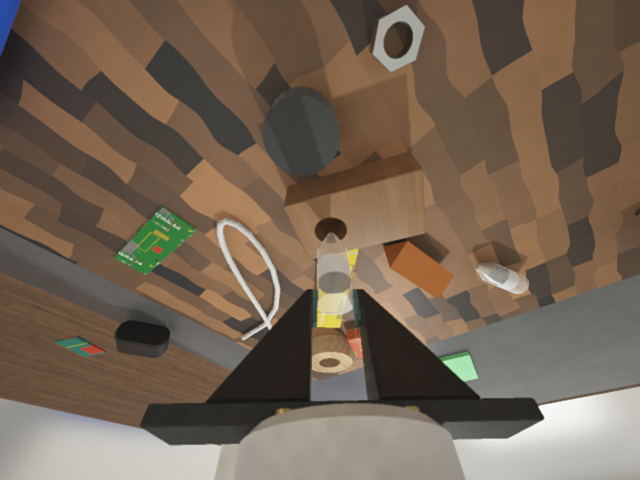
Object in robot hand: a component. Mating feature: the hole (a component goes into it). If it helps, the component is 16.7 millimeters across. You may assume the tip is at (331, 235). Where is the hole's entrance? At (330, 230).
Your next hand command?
It's lined up and straight, so push it straight in.
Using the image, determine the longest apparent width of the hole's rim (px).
33
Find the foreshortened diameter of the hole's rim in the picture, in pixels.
26
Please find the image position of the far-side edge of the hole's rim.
(331, 243)
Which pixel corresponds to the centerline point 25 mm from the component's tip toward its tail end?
(333, 264)
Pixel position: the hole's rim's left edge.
(314, 232)
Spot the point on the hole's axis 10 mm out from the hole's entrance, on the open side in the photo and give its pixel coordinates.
(331, 241)
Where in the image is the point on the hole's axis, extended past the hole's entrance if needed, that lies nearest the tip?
(331, 234)
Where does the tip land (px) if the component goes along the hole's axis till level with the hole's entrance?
(330, 231)
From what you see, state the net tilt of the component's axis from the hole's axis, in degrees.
0
